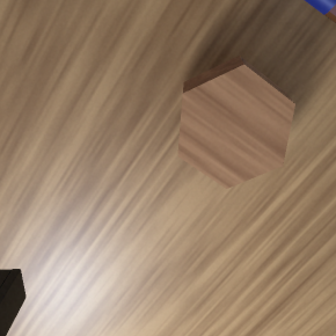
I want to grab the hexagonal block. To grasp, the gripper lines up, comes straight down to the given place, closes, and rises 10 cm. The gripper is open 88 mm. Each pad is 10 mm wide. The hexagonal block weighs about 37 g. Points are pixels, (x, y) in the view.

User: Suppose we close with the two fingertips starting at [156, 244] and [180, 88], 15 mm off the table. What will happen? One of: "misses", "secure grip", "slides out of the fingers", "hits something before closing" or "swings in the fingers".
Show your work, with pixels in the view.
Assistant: Way in: a finger hits the hexagonal block at [189, 94].
Answer: hits something before closing
